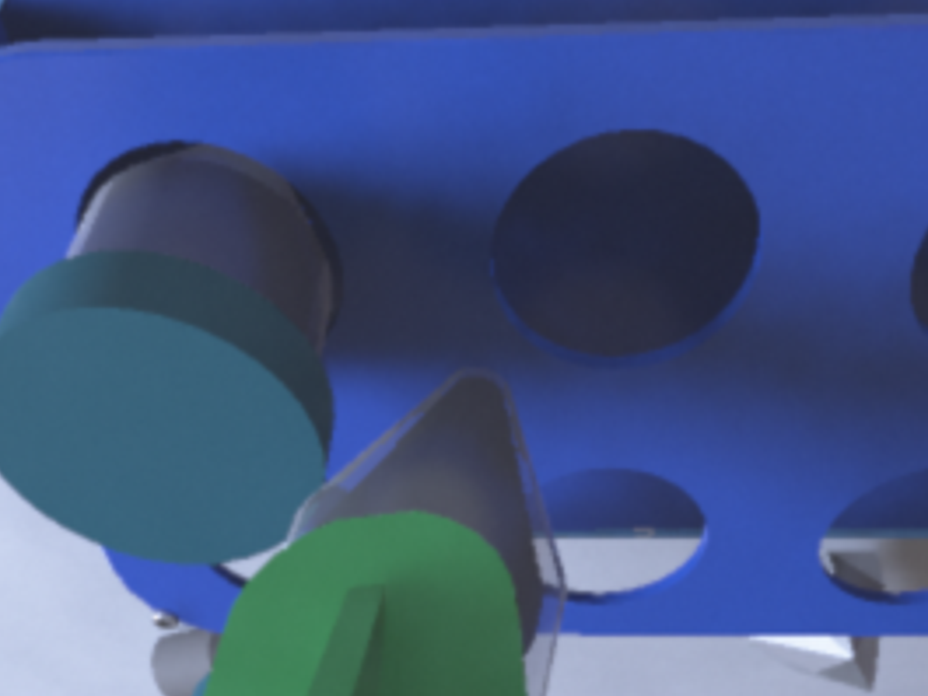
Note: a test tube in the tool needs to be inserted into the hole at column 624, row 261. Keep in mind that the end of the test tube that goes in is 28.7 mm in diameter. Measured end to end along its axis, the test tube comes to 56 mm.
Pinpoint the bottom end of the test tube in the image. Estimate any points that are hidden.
(480, 390)

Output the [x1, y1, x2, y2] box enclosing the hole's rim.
[490, 129, 762, 368]

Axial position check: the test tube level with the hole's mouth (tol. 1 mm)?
No

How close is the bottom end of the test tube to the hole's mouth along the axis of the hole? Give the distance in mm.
12.6 mm

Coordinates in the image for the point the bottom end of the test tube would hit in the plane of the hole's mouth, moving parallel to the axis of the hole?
(483, 322)

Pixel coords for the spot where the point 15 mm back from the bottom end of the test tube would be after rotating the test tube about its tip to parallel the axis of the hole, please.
(474, 483)

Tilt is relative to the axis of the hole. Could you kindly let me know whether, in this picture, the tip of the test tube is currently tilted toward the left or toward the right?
The tip is tilted toward the right.

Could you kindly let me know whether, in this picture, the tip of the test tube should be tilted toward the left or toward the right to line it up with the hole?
The tip should be tilted toward the left.

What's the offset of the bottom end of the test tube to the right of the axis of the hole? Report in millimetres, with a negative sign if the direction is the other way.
-16.6

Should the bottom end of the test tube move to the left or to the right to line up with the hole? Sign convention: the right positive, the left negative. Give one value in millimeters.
+16.6

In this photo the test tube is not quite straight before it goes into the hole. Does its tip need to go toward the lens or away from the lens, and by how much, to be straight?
Away from the lens, 4°

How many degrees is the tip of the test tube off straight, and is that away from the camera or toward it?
4°, toward the camera

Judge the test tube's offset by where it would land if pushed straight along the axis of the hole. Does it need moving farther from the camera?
No.

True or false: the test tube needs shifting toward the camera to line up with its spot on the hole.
True
